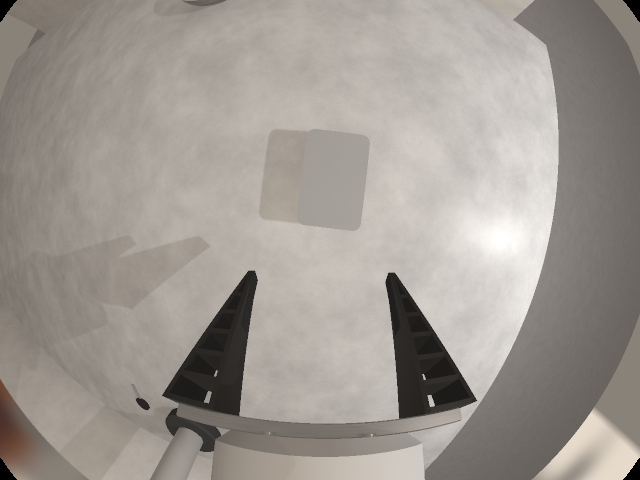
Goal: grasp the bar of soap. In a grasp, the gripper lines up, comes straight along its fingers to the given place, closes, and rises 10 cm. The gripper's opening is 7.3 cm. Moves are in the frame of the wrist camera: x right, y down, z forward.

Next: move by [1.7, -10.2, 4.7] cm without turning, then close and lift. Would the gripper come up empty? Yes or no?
Yes
